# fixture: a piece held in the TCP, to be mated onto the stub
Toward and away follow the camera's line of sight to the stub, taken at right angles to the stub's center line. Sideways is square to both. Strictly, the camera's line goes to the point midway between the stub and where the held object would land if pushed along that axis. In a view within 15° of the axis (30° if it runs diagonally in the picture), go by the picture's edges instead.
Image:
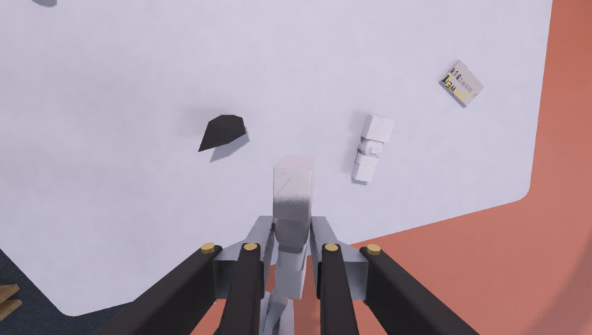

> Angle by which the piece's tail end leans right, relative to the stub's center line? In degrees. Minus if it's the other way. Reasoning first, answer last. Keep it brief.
Leading end at (291, 282)
50 mm back along its center line: (295, 200)
If it were straight, that would be at (328, 216)
The difference has a component of 37.2 px left
At about 2.17 px/mm, that's 37.2 / 2.17 = 17.1 mm
Its tail end leans asin(17.1 / 50) = 20° that way, so its leading end points right
Answer: -20
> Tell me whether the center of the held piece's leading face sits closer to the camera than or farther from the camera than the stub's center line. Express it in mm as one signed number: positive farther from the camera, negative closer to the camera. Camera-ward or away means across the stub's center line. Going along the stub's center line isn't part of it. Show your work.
Leading end at (291, 282), stub at (282, 292)
Gap along the axis ≈ 13.2 mm
Pushed straight on, it lands at (283, 296)
Its miss has a component of 3.0 px closer to the camera
Scale that way ≈ 1.6 px/mm
Offset = 3.0 / 1.6 = 1.9 mm
Answer: -1.9
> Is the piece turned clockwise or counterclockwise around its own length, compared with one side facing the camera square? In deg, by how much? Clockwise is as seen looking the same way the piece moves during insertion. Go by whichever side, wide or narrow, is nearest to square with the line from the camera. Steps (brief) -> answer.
Across its leading end, its midline runs from (278, 280) to (303, 285)
Square to the camera, that would run from (278, 282) to (303, 283)
So it's rolled about 9° clockwise
Answer: Clockwise, 9°
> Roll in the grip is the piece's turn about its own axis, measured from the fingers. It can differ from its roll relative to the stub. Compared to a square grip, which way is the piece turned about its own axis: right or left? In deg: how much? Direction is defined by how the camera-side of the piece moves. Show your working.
Across its leading end, its midline runs from (278, 280) to (303, 285)
Square in the fingers, that would run from (278, 282) to (303, 283)
So it's rolled about 10° left
Answer: Left, 10°
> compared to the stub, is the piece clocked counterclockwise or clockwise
clockwise
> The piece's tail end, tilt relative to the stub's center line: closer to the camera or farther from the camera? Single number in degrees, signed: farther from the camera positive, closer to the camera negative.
3
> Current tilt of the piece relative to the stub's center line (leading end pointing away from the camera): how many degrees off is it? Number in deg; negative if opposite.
-3
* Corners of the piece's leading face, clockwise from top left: (282, 268), (305, 272), (300, 300), (274, 295)
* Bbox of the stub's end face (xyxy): [273, 279, 290, 305]
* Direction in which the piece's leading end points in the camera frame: [-0.05, 0.96, 0.29]
